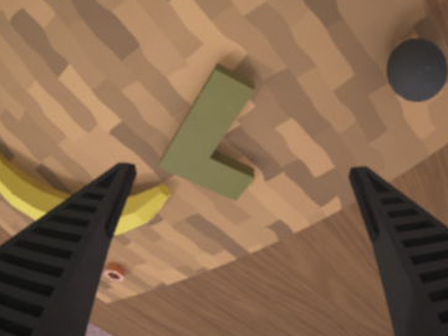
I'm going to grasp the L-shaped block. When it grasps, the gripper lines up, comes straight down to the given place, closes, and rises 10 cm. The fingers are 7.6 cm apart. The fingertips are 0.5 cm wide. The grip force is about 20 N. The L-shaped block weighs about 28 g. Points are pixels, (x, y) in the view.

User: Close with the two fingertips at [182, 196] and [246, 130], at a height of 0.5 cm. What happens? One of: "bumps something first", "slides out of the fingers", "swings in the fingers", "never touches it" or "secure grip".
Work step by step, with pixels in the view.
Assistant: Way in: clear.
The fingers overlap it by 0.5 cm from their tips.
Width at the pads: 2.6 cm
Once gripped, the pads press on it about 10° from head-on.
Weight: about 28 g
Center of mass: [209, 142], 2.3 cm horizontally from the middle of where it's gripped
The pads can hold that.
Answer: secure grip
